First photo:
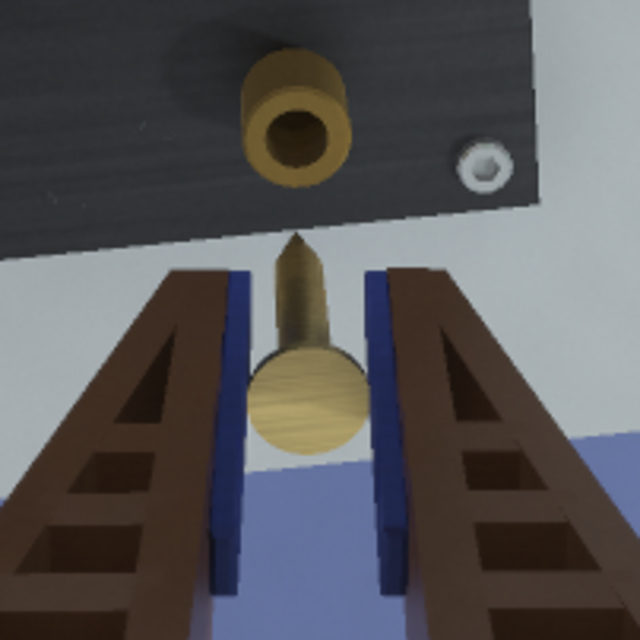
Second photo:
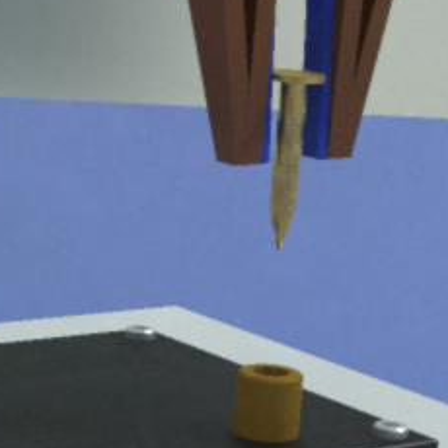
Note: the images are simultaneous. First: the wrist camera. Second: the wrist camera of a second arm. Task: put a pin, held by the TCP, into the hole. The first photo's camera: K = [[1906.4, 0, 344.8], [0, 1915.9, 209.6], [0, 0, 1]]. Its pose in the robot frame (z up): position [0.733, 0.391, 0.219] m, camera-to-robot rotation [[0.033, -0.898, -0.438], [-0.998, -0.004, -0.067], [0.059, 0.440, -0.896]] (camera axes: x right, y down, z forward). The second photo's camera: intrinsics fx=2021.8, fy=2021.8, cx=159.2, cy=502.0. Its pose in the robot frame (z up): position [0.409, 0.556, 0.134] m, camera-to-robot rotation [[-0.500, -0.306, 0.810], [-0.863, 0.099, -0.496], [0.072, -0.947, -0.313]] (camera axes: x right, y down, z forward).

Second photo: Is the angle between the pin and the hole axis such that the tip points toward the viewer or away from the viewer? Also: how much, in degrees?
0°

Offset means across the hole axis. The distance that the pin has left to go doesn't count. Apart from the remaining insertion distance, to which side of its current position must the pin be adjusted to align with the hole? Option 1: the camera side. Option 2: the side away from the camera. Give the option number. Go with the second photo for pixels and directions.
2

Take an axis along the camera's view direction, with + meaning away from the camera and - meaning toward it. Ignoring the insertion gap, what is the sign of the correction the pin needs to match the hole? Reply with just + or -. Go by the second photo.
+

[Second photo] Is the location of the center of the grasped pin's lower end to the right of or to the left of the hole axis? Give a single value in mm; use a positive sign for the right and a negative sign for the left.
-0.5

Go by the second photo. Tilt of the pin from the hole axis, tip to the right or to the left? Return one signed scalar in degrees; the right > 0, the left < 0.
0
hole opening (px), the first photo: [296, 139]
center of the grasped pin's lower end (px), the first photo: [295, 236]
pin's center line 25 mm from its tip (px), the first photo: [307, 392]
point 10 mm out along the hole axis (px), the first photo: [300, 185]
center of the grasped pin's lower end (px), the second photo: [279, 249]
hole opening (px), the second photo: [270, 371]
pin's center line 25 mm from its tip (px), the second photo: [294, 82]
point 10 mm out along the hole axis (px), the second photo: [276, 308]
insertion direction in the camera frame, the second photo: [-0.07, 0.95, 0.31]
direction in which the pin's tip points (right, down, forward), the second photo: [-0.07, 0.95, 0.31]
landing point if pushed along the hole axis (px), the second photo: [267, 372]
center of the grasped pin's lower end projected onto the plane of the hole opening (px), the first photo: [288, 142]

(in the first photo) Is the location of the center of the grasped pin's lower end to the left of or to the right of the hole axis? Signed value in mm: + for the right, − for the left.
-0.8

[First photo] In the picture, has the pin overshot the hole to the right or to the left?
It has overshot to the left.

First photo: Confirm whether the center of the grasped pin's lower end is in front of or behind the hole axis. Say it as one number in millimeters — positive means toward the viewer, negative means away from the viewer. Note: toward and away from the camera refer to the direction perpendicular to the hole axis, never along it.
-0.2
